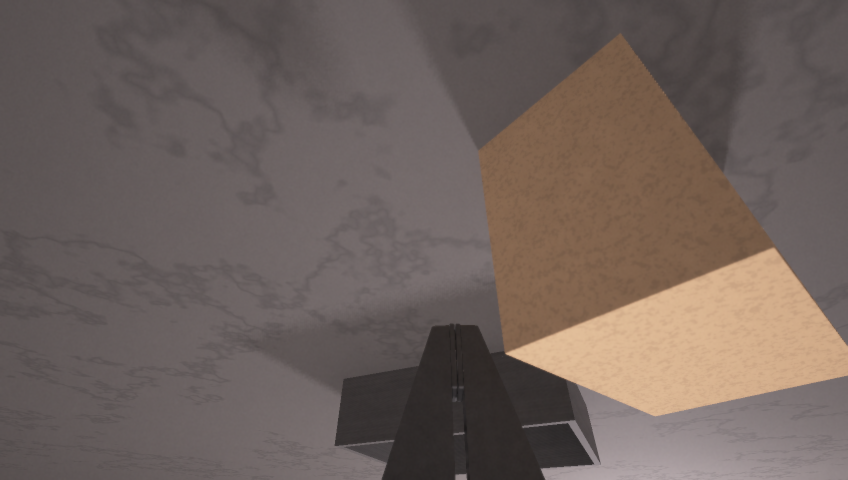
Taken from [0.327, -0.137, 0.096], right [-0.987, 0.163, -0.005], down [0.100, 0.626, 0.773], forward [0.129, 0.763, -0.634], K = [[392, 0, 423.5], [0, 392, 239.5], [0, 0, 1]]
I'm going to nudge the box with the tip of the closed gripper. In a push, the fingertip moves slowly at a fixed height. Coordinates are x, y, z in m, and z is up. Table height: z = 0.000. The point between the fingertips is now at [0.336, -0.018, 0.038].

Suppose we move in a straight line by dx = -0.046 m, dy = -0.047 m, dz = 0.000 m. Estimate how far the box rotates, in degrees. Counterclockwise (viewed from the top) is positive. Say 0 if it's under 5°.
-45

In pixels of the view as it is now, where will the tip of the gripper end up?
[638, 222]

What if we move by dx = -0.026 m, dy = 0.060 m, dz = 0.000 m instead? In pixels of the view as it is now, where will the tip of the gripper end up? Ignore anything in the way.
[527, 389]

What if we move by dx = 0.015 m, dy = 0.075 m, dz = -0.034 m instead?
[438, 338]

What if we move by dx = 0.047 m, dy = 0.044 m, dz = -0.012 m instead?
[359, 358]

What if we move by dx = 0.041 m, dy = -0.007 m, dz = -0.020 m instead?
[335, 280]

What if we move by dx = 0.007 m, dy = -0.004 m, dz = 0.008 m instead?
[432, 352]

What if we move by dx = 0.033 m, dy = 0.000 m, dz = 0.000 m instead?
[356, 339]
